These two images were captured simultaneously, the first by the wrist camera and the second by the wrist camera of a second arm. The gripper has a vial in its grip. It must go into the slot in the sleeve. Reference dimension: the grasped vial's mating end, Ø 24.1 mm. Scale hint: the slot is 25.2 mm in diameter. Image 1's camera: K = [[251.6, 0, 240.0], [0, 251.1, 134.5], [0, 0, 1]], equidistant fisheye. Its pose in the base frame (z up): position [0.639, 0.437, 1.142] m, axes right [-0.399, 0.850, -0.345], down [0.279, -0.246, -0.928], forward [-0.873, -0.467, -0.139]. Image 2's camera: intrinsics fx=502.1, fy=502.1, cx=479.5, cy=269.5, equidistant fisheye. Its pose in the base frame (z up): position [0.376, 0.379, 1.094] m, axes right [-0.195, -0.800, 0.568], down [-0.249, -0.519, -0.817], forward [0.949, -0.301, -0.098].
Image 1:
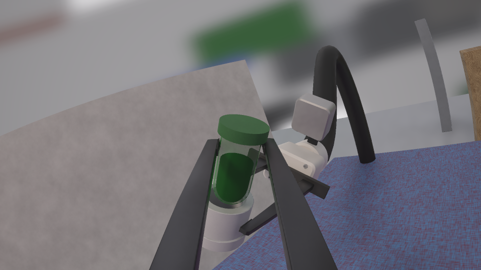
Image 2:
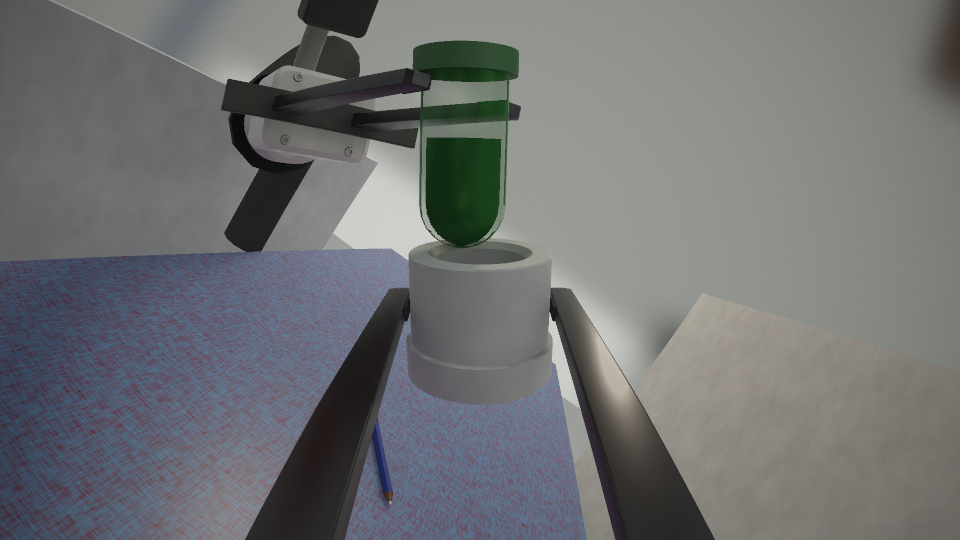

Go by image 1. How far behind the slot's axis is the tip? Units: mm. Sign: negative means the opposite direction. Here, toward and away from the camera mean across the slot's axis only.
-5.8
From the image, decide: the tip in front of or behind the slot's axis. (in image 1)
In front
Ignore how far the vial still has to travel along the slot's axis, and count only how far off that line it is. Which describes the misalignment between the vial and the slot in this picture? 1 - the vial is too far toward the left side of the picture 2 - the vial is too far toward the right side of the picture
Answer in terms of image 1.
2
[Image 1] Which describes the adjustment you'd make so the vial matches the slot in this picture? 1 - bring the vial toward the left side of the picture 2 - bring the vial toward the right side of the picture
1
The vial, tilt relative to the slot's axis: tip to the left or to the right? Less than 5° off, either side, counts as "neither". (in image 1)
neither
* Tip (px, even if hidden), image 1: (228, 200)
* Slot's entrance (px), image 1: (225, 194)
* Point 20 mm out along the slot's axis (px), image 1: (231, 170)
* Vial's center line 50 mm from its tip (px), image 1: (243, 131)
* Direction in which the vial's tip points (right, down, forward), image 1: [-0.18, 0.91, 0.38]
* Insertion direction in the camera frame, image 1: [-0.21, 0.90, 0.38]
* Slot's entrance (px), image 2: (480, 251)
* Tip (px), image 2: (461, 246)
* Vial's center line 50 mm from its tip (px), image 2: (465, 68)
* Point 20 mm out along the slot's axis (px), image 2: (480, 179)
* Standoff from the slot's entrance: 0.6 mm
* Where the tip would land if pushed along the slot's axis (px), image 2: (461, 248)
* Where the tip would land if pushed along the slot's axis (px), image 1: (228, 200)
